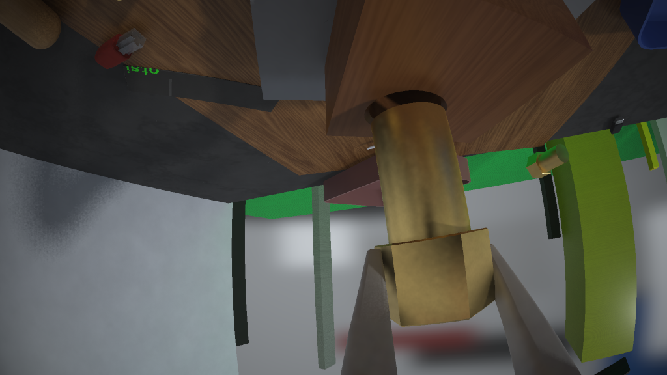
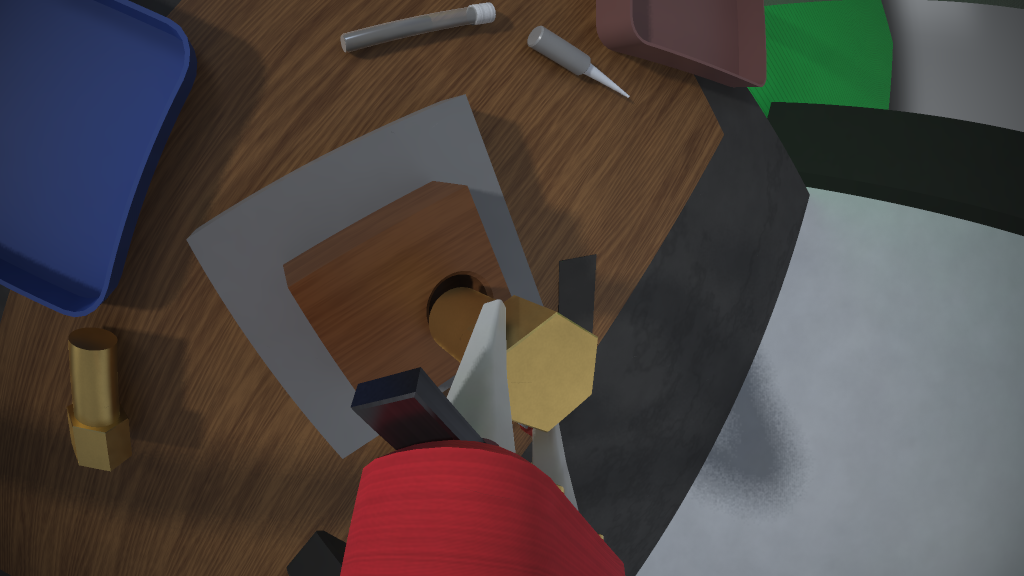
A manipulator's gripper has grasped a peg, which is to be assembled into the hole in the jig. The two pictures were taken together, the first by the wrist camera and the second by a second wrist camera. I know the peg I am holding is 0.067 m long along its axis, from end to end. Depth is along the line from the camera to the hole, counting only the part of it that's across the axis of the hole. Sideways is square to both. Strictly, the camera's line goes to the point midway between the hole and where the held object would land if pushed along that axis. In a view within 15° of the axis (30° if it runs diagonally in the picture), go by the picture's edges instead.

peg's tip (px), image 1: (408, 120)
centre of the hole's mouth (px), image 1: (406, 113)
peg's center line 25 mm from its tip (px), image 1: (422, 187)
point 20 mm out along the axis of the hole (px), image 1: (412, 161)
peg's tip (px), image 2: (459, 319)
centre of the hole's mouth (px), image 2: (461, 307)
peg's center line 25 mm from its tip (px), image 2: (487, 336)
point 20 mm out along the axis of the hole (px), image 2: (483, 322)
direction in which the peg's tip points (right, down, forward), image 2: [-0.52, -0.18, 0.83]
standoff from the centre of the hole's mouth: 5.7 mm
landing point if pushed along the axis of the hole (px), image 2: (454, 315)
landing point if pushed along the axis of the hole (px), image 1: (406, 107)
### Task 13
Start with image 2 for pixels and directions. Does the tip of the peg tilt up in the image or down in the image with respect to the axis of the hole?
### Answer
down
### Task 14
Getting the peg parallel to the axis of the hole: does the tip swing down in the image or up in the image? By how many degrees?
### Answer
2.5° up
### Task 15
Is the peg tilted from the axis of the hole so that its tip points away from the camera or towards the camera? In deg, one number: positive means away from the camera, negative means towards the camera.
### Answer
+3.8
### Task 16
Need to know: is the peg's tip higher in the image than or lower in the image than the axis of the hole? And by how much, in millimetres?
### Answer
4.6 mm lower
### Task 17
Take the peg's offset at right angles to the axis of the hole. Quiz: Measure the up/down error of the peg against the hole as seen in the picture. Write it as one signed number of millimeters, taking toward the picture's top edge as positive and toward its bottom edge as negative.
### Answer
-4.6 mm
